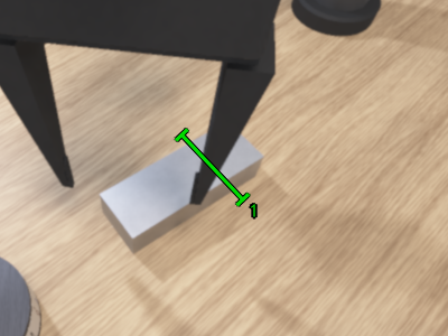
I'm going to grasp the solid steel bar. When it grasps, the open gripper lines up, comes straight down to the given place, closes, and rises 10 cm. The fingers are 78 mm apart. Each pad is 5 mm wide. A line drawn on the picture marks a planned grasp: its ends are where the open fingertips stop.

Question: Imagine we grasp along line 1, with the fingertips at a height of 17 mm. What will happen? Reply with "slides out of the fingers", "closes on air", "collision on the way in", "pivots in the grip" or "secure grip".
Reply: pivots in the grip
